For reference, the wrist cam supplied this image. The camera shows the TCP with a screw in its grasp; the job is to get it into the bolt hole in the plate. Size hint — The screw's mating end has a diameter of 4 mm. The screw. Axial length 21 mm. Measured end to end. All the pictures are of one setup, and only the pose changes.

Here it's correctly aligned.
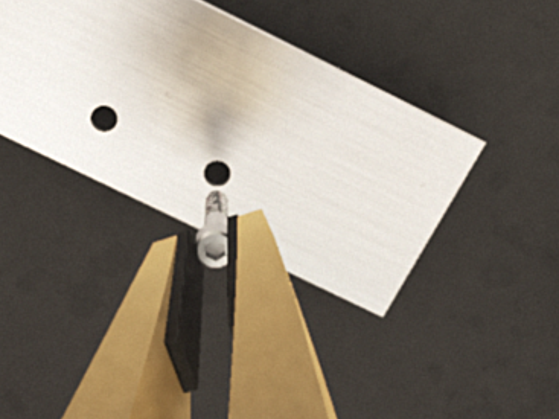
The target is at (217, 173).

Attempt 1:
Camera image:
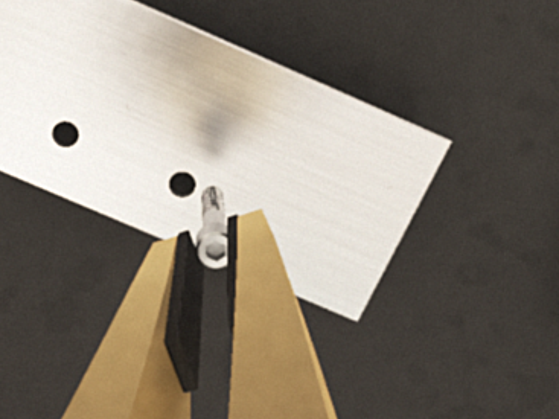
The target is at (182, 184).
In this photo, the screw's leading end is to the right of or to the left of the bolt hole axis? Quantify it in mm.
5.7 mm right
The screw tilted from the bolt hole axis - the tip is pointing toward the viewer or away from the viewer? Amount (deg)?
3° toward
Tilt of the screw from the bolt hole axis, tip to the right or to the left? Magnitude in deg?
3° left
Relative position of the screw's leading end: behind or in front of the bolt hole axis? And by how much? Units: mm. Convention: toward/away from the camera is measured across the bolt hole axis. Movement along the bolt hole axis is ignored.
3.0 mm in front

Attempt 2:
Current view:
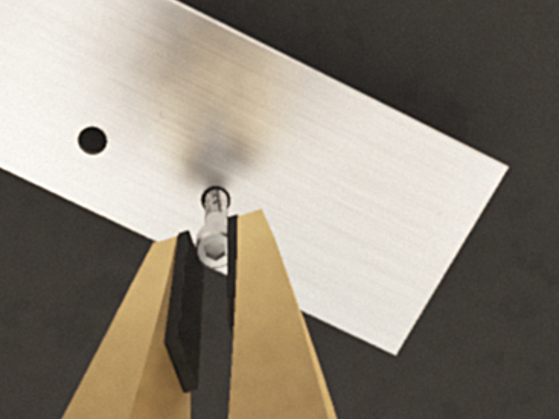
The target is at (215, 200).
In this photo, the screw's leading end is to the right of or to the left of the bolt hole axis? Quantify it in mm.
0.1 mm right
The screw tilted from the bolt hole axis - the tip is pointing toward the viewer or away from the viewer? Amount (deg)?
0°
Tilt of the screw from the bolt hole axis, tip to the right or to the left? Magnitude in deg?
0°
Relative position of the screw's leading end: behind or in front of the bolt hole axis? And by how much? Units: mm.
0.1 mm in front

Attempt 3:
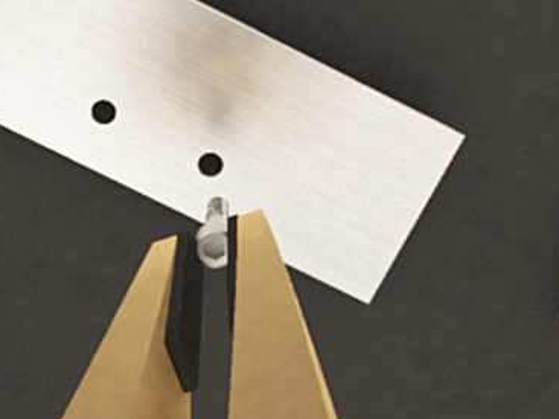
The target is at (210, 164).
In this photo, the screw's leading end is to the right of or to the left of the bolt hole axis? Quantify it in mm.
1.8 mm right
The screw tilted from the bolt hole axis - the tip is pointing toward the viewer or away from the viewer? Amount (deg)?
2° away
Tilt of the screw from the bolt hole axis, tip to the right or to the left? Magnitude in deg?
1° right
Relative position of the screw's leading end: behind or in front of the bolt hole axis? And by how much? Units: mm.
0.5 mm behind

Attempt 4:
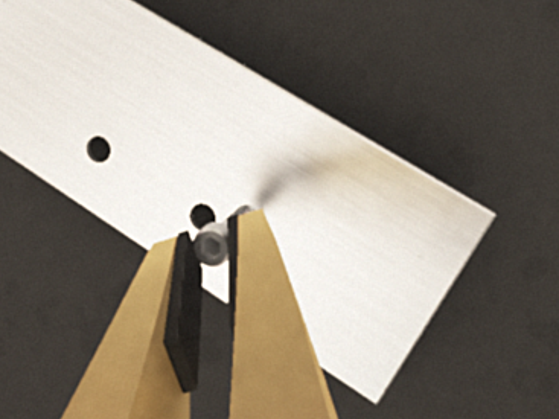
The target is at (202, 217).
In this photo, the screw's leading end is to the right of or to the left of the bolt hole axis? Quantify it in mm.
10.0 mm right
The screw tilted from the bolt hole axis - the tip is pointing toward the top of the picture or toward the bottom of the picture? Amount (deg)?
2° down
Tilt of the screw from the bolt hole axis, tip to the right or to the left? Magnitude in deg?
1° left
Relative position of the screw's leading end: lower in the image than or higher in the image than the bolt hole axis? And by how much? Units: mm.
2.8 mm higher
